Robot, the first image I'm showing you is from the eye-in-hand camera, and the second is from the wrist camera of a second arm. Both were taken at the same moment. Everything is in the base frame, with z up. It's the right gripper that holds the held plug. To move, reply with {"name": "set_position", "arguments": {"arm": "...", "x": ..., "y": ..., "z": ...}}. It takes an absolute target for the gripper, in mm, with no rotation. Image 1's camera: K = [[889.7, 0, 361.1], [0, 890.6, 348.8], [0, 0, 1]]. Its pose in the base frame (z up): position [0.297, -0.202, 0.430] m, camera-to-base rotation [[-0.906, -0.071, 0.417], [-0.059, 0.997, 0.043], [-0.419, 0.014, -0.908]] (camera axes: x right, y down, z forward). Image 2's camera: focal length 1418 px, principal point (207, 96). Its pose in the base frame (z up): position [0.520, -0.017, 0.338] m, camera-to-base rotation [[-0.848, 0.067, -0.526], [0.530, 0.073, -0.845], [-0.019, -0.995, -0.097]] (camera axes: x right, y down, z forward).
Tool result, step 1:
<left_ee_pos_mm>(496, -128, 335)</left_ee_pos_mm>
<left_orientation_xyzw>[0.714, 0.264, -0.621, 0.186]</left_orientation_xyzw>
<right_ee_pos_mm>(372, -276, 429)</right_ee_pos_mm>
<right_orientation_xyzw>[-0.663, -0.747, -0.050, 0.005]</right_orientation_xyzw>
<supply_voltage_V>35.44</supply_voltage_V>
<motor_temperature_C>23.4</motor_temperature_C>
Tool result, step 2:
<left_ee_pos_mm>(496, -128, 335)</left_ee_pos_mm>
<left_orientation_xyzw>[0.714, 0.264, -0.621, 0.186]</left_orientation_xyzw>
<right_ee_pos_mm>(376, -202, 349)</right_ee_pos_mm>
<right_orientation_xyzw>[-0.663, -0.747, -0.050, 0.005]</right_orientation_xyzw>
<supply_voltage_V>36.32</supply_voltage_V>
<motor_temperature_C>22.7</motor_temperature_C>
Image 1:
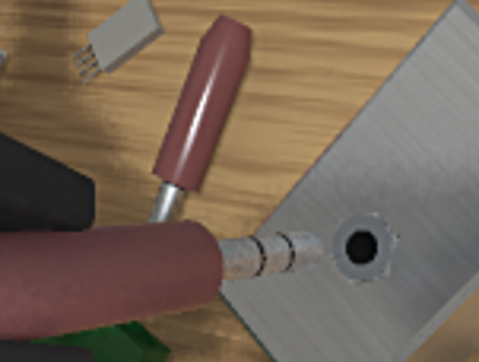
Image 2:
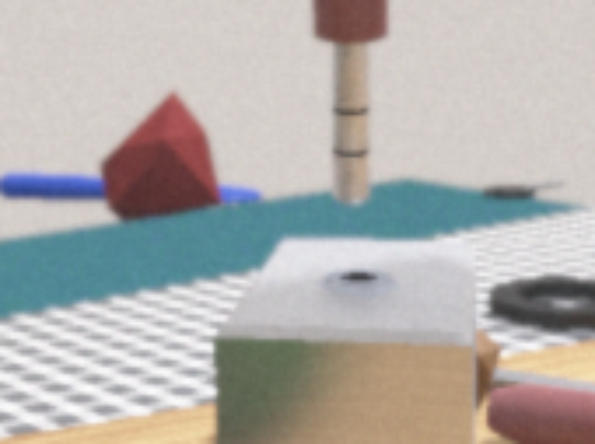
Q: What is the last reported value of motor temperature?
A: 22.7 C
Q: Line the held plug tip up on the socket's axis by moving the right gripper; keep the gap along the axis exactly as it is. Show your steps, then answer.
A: Now at (376, -202, 349)
Move by (-3, -2, 0)
x: 376 - 3 = 373
y: -202 - 2 = -204
z: 349 + 0 = 349
Answer: {"name": "set_position", "arguments": {"arm": "right", "x": 373, "y": -204, "z": 349}}
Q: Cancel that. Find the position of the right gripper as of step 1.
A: (372, -276, 429)
